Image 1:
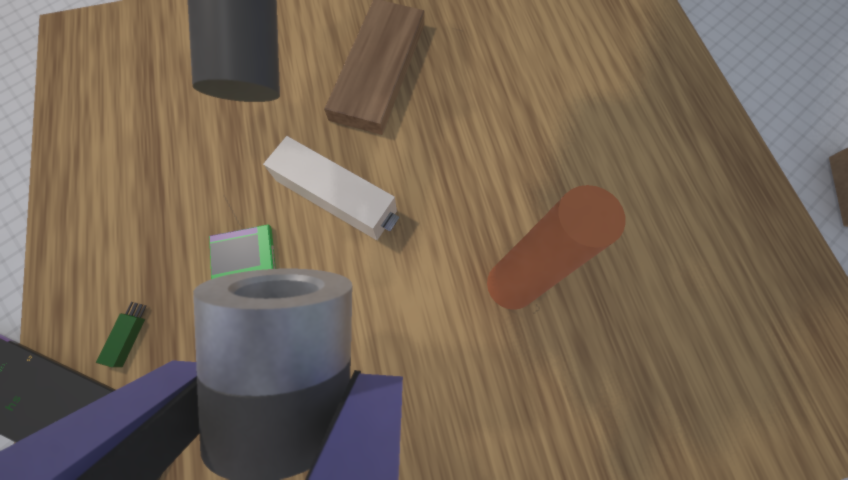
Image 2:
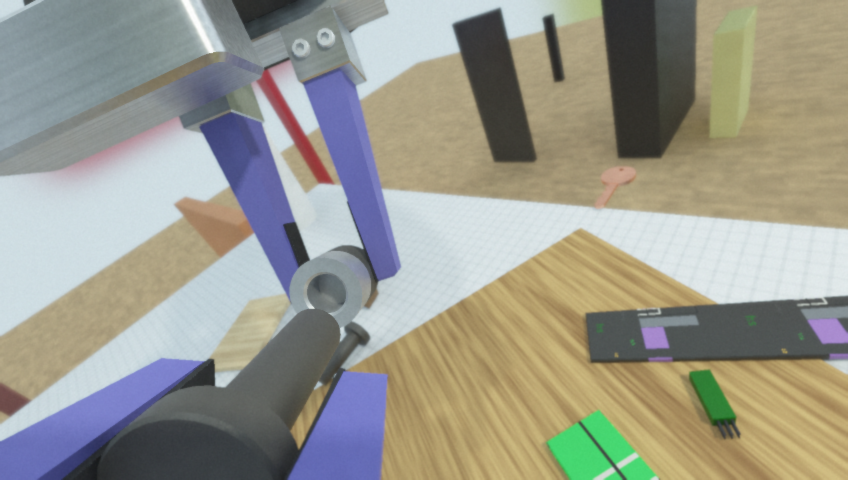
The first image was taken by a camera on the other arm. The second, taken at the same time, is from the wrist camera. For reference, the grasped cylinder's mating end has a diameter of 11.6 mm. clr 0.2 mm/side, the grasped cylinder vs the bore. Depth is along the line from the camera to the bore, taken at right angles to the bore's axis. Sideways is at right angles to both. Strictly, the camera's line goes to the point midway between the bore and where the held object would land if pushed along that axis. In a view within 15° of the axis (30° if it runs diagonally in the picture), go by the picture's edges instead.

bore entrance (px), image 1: [278, 285]
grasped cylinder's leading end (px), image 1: [238, 91]
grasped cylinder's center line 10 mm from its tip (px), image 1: [234, 20]
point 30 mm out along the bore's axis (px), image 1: [276, 76]
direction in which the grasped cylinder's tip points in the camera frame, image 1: [0.00, 1.00, 0.10]
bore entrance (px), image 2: [325, 294]
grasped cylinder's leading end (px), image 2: [314, 333]
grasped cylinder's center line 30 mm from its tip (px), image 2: [248, 421]
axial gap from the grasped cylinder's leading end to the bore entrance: 28.3 mm
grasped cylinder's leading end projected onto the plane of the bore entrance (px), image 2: [350, 296]
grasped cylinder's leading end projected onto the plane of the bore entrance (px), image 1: [242, 277]

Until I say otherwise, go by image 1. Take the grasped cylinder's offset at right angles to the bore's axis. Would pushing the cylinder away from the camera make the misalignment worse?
Yes

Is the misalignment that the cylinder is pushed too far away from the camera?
Yes

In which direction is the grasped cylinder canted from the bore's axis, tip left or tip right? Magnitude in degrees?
right, 1.3°

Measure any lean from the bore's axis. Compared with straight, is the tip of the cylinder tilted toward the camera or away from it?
The tip is tilted 3.7° toward the camera.

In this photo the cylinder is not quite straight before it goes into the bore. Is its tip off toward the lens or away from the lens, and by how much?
Toward the lens, 3.7°

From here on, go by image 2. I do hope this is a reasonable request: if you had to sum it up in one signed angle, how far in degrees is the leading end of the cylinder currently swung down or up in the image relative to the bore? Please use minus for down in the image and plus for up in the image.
+1.7°

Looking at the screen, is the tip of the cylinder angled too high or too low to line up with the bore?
Too high
